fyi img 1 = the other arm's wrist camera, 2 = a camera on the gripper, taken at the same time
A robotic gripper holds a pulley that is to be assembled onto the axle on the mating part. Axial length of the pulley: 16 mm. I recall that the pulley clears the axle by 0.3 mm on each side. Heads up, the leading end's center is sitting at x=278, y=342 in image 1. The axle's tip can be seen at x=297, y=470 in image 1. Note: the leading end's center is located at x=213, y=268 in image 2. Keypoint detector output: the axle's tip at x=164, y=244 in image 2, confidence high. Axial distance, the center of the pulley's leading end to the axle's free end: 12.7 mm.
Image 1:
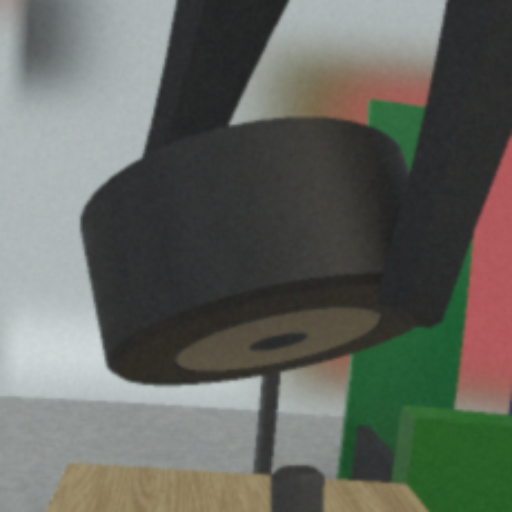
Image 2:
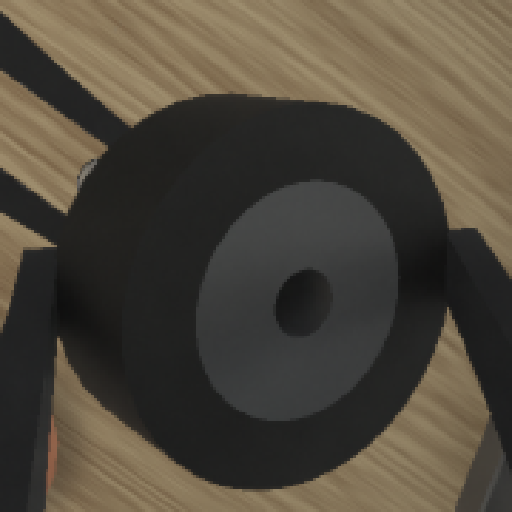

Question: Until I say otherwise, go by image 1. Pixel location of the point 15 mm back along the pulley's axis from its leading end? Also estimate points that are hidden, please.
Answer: x=246, y=209
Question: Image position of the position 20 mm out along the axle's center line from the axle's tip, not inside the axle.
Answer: x=292, y=271
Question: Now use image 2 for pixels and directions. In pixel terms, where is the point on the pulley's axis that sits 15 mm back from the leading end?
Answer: x=297, y=301
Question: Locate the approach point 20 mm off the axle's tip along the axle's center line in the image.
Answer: x=188, y=267
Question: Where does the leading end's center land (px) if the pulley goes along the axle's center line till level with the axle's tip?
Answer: x=195, y=253
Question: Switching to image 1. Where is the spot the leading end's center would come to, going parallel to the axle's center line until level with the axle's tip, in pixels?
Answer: x=281, y=462
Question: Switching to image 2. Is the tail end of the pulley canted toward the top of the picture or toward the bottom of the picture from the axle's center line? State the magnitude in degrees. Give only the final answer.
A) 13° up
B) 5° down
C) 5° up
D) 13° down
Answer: B
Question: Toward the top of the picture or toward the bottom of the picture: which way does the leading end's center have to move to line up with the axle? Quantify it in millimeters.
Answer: Up, 1 mm
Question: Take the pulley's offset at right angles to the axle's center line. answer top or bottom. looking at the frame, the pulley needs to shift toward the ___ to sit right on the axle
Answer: top
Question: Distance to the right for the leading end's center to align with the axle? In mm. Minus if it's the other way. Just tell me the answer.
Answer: -4
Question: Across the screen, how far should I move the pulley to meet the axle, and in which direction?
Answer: 4 mm to the left
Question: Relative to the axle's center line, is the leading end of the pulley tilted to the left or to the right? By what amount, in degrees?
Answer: Left, 21°
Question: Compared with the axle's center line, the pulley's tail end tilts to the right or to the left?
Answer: Right
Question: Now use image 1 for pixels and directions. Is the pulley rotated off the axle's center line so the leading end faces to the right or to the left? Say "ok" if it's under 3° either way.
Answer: Right
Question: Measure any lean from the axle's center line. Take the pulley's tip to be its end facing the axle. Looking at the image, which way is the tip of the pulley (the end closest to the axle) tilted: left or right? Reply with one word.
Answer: right
